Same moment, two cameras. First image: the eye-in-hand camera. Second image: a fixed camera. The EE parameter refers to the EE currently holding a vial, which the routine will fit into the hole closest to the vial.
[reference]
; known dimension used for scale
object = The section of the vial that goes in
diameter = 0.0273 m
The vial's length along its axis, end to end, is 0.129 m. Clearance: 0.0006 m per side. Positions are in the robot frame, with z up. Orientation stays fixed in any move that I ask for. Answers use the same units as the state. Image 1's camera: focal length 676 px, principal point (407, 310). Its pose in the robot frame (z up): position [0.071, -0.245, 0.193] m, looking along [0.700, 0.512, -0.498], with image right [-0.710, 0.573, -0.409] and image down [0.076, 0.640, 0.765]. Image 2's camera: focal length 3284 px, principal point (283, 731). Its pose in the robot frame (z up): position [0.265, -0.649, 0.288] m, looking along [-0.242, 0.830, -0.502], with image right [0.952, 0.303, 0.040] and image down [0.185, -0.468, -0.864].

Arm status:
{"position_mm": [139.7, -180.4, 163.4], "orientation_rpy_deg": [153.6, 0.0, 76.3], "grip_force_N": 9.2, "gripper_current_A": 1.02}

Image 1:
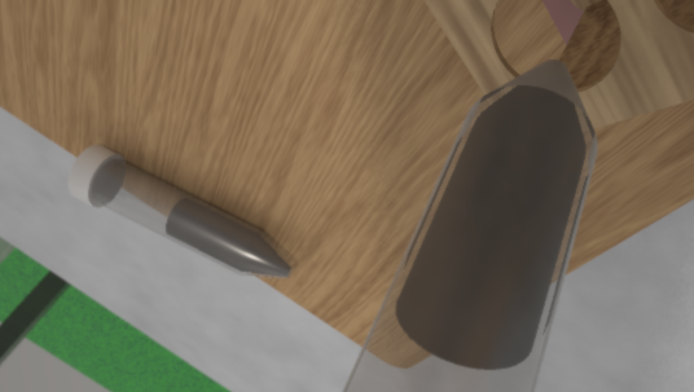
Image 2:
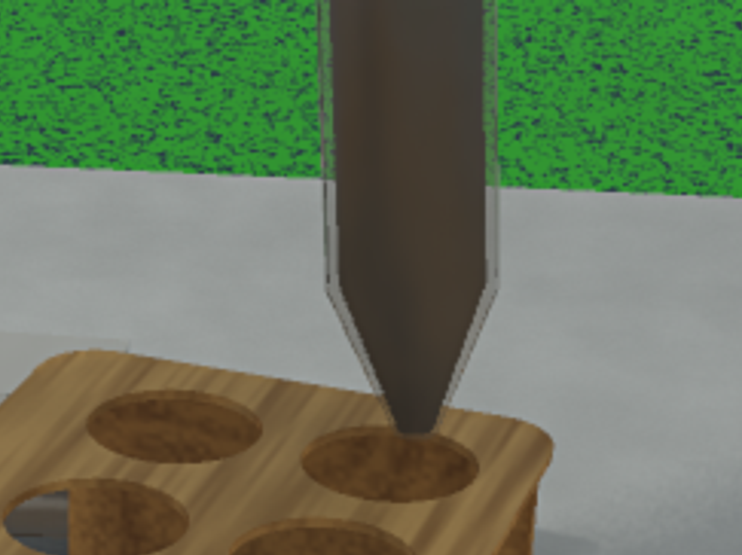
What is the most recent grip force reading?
9.2 N
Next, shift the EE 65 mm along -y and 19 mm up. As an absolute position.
[139.7, -245.4, 182.4]
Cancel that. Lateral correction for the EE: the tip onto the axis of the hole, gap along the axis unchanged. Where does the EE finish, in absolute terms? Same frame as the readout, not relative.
[137.3, -186.6, 163.4]
